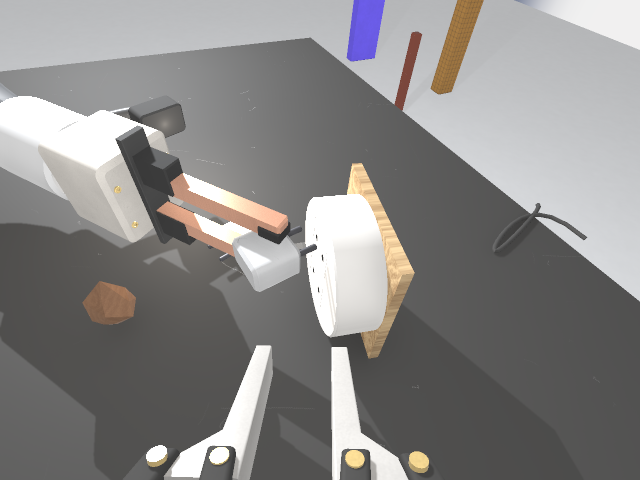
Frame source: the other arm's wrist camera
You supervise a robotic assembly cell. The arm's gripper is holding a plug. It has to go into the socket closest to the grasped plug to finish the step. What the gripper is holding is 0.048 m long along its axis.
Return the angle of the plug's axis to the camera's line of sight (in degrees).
69
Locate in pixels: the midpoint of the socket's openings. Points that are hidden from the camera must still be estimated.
(319, 247)
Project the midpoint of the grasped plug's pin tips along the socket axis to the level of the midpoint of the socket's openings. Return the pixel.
(321, 235)
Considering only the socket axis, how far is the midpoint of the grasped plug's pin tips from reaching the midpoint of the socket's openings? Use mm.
9.0 mm
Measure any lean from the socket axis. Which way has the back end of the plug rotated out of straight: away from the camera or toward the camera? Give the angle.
Toward the camera, 12°
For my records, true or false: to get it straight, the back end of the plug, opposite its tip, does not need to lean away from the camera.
False
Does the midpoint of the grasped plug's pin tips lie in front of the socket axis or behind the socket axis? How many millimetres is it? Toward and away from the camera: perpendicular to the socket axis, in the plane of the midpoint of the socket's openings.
Hard to tell from this view: somewhere between 22.0 mm in front and 6.0 mm in front. A closer look or another angle would help.
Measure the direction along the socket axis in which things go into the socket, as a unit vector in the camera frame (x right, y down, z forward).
[0.97, -0.11, 0.20]
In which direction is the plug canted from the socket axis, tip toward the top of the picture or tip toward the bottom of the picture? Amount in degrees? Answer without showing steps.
17° up
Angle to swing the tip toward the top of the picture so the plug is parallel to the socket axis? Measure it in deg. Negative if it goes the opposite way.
-17
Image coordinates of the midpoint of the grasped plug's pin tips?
(308, 237)
